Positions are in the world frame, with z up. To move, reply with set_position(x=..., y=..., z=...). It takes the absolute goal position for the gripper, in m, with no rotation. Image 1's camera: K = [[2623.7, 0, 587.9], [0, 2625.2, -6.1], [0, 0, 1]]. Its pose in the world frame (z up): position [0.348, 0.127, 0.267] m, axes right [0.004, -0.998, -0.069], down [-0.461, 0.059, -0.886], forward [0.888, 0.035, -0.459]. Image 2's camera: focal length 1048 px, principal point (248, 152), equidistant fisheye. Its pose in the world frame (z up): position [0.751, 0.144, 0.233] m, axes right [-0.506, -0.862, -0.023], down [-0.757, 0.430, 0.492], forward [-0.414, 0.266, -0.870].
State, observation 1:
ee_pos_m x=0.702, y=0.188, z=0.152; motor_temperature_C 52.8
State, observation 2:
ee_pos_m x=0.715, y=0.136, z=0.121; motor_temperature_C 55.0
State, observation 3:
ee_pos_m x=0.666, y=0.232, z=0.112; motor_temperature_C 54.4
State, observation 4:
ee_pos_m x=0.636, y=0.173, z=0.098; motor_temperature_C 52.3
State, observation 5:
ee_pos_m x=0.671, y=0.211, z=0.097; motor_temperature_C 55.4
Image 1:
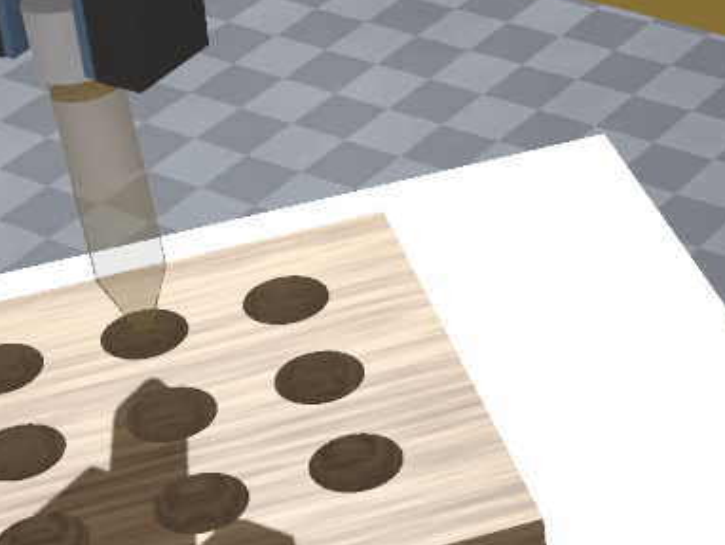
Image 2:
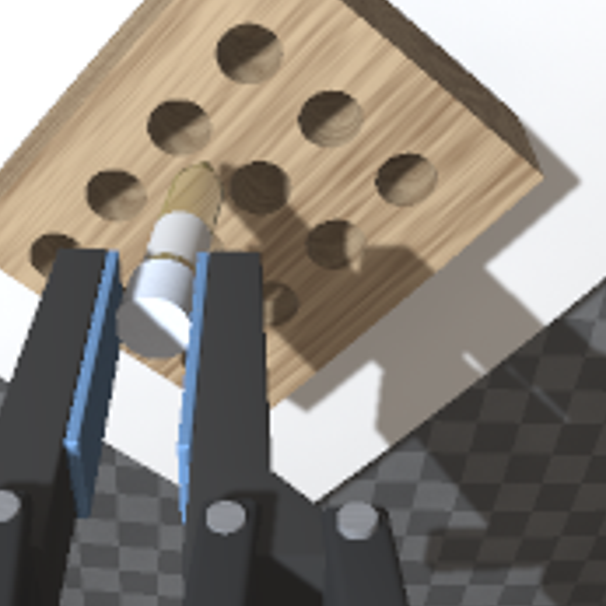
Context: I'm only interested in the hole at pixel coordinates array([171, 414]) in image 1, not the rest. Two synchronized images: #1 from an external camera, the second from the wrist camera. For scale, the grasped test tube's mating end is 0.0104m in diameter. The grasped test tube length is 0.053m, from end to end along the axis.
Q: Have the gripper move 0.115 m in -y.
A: set_position(x=0.671, y=0.096, z=0.097)
